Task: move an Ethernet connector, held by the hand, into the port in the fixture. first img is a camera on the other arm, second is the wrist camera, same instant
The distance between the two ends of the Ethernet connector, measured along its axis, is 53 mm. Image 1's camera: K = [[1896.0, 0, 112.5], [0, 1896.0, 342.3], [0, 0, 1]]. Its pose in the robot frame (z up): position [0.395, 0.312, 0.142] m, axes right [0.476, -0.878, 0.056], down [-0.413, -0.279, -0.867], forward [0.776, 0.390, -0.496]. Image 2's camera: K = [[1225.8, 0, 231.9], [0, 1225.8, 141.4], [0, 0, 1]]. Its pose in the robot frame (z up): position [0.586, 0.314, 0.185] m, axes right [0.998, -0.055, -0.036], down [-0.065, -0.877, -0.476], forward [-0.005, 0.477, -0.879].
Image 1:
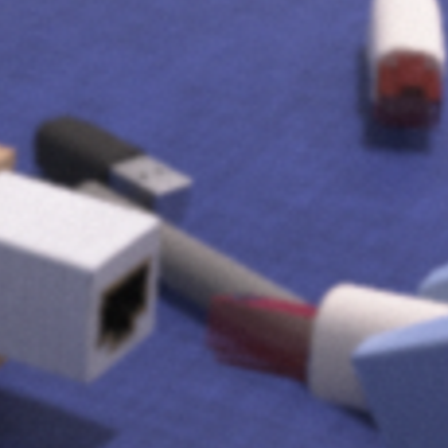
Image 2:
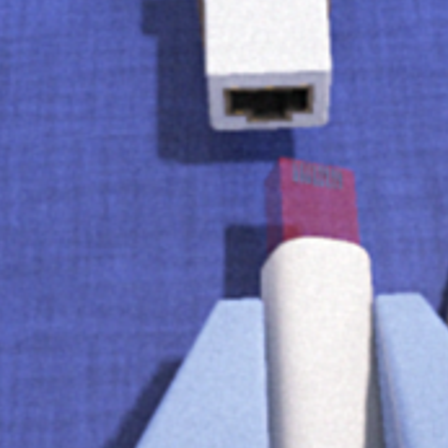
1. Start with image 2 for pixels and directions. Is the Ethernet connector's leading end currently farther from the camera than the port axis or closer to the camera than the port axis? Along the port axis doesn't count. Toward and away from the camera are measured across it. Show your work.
Image 2: leading end at [308, 174], port at [268, 100]
Image 1: leading end at [225, 319], port at [124, 301]
Let g be the gap along the axis, d the offset away from image 2's camera, and s the offset to the right in image 2
s ≈ 5.4 mm
In image 2 it looks 11.2 mm out along the axis: 0.86 g + 0.5 d - 0.01 s = 11.2
In image 1 it looks -2.0 mm across the axis (down is positive): 0.84 d - 0.55 s = -2.0
Solving: g = 12.4 mm, d = 1.2 mm
=> Farther
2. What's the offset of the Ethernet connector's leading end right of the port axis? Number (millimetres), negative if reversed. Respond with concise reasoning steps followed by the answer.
Leading end at [308, 174], port at [268, 100]
Gap along the axis ≈ 12.3 mm
Pushed straight in, it lands at [304, 103]
Its miss has a component of 35.5 px right
Scale that way ≈ 6.53 px/mm
Offset = 35.5 / 6.53 = 5.4 mm
=> 5.4
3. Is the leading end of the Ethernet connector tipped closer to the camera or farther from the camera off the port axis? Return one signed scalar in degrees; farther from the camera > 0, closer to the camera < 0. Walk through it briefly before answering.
If it were straight, the Ethernet connector would be seen about 63° from end-on
It's seen about 57° from end-on
Its tail end leans 63 - 57 = 6° closer to the camera, so its leading end points farther from the camera
=> 6
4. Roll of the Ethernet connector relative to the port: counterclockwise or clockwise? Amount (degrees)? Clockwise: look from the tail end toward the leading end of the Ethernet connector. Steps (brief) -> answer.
Across its leading end, its midline runs from [272, 168] to [344, 180]
Matched to the port, that would run from [269, 176] to [347, 173]
So it's rolled about 21° clockwise
=> Clockwise, 21°
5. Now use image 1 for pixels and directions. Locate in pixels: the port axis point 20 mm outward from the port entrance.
[260, 346]
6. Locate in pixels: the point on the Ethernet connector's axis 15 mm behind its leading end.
[330, 341]
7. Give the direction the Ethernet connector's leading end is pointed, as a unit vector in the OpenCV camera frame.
[-0.86, -0.20, 0.47]
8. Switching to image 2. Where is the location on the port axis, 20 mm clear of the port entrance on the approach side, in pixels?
[273, 219]
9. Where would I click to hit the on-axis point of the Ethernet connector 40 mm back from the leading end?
[325, 431]
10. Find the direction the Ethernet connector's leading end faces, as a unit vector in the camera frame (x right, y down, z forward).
[-0.02, -0.82, 0.57]
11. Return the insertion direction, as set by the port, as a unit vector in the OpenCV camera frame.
[-0.02, -0.88, 0.48]
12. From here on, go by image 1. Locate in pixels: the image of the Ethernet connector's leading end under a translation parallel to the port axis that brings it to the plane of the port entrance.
[144, 292]
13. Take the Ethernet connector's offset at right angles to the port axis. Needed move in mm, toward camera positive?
5.2 mm
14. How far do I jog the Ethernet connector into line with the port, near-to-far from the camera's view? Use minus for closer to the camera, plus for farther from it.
-5.2 mm
